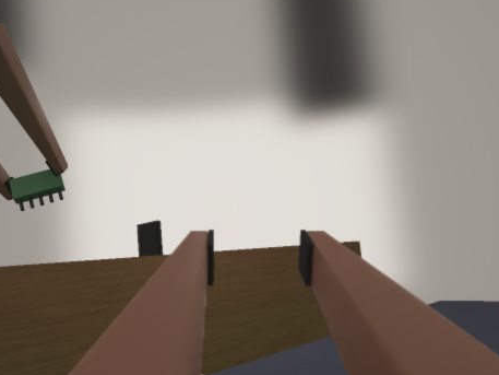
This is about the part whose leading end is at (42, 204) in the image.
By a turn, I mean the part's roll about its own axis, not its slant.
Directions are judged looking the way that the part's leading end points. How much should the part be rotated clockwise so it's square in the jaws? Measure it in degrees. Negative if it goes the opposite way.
23
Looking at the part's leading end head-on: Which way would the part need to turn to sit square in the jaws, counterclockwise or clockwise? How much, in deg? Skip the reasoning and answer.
23° counterclockwise
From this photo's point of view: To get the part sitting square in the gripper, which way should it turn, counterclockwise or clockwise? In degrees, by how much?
23° counterclockwise
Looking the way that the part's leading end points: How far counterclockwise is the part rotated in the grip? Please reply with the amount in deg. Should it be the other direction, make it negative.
23
